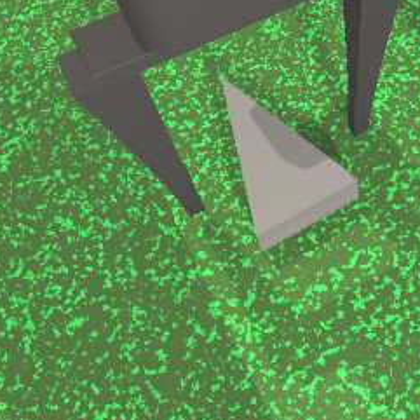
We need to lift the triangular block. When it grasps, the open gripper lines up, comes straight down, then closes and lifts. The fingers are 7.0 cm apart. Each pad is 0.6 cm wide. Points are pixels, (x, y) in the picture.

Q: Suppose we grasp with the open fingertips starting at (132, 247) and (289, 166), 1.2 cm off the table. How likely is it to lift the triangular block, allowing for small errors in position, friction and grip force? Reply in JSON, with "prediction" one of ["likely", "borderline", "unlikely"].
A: {"prediction": "unlikely"}
